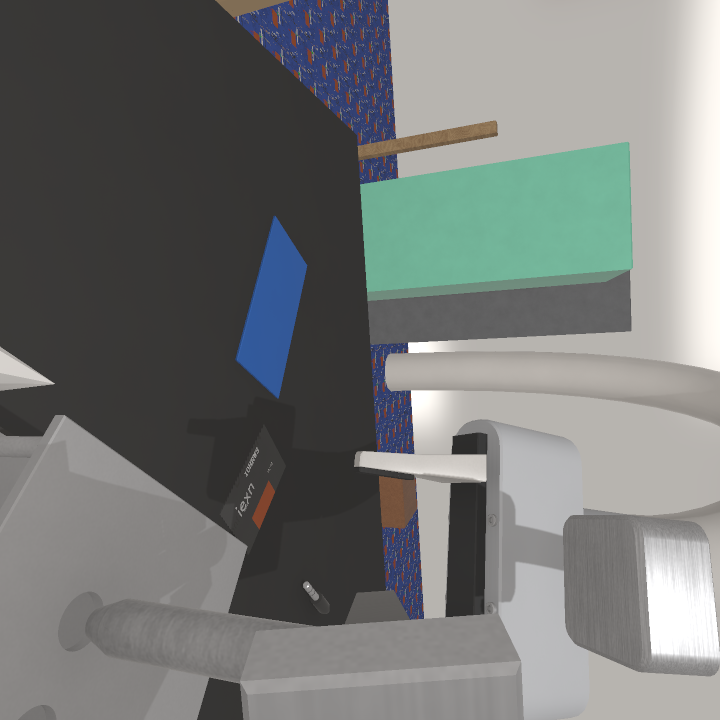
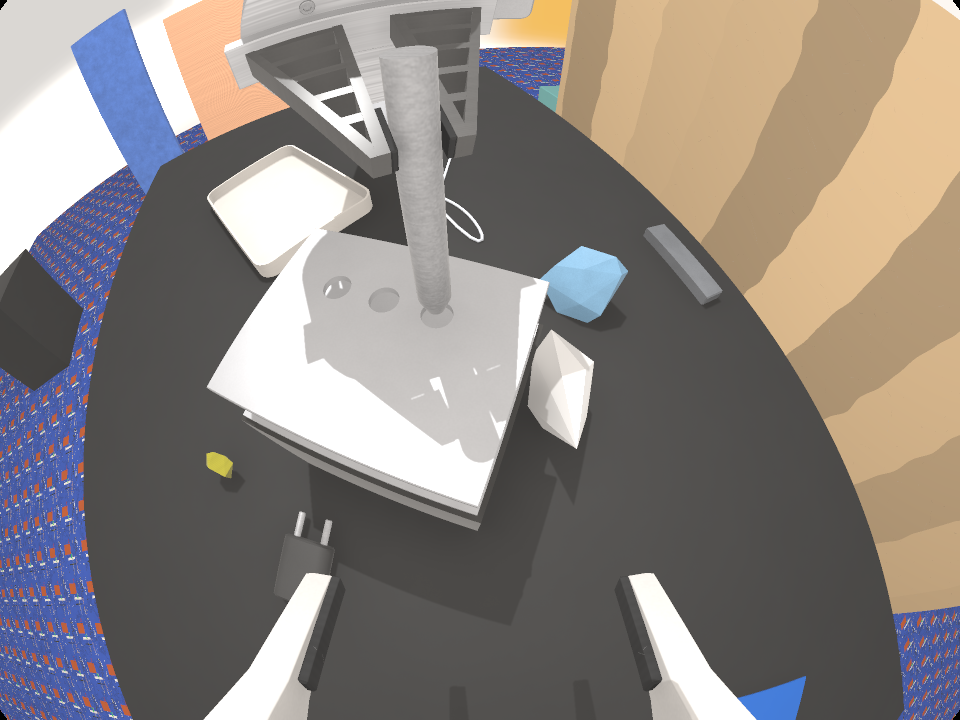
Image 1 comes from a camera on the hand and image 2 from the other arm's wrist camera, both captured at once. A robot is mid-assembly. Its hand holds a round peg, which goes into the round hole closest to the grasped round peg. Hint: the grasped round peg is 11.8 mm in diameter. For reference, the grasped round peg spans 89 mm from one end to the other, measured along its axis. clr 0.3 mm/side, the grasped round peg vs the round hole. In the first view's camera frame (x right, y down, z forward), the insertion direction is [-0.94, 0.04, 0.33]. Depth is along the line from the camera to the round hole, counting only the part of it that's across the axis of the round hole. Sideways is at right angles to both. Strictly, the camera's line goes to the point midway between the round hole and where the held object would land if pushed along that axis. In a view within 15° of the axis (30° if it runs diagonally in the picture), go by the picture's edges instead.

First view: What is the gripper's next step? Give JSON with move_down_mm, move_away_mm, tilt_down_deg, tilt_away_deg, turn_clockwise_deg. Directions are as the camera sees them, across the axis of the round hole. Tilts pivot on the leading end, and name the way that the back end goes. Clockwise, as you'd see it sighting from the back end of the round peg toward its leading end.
{"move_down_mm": 0.0, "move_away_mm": 0.0, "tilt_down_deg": 0, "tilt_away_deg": 0, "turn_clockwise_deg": 0}
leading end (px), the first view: (97, 623)
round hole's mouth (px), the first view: (81, 621)
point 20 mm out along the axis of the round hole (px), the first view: (152, 632)
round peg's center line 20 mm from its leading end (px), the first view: (169, 635)
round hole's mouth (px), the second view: (436, 314)
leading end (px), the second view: (436, 307)
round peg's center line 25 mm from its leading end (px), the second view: (429, 259)
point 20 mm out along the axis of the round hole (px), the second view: (432, 279)
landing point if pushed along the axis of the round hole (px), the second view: (437, 314)
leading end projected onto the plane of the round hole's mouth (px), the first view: (82, 620)
